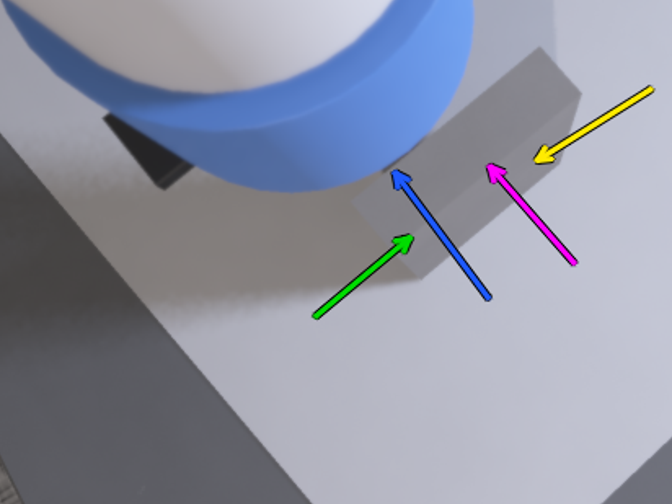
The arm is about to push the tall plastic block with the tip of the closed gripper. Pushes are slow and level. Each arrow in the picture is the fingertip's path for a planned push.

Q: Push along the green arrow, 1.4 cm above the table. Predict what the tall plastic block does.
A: It slides along with almost no turn.
